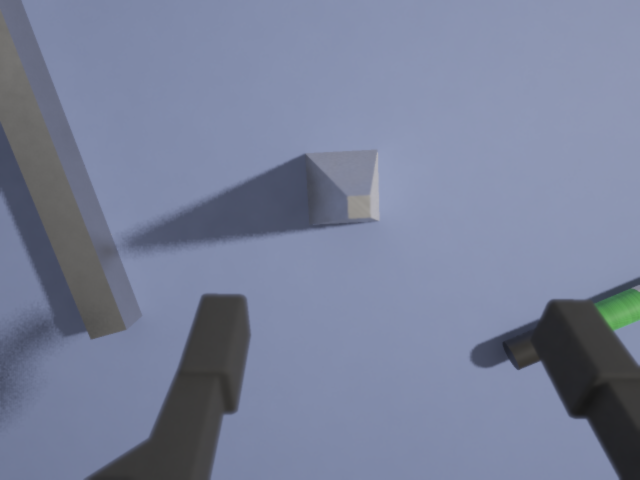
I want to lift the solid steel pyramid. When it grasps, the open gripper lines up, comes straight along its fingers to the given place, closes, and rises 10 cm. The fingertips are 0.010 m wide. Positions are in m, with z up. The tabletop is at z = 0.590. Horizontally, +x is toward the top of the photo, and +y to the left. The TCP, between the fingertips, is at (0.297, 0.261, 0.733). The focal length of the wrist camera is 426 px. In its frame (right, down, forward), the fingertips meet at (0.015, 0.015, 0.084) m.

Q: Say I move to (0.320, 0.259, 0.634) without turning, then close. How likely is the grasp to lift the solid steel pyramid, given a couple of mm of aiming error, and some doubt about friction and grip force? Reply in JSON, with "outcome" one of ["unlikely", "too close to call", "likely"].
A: {"outcome": "likely"}

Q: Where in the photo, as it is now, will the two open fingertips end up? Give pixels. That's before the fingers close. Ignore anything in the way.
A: (288, 177) and (425, 180)
